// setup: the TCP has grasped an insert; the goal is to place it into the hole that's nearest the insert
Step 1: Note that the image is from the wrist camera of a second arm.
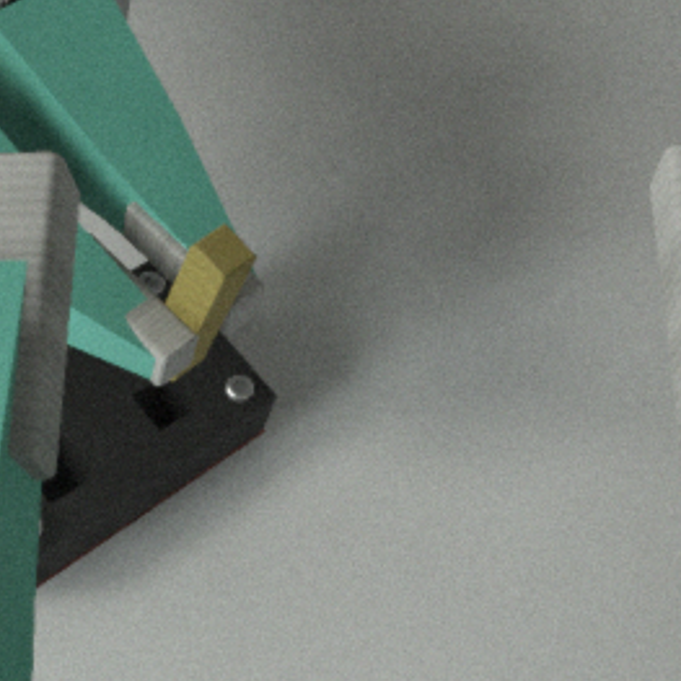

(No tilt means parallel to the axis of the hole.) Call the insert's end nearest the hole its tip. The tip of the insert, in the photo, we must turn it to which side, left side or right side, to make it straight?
right
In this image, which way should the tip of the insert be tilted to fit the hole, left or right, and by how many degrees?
Right, 5 degrees
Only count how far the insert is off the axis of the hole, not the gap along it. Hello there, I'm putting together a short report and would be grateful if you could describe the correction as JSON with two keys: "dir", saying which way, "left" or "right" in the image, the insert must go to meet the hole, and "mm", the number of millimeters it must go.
{"dir": "right", "mm": 1}
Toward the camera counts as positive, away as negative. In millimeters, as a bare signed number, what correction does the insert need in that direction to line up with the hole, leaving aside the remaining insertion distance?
2
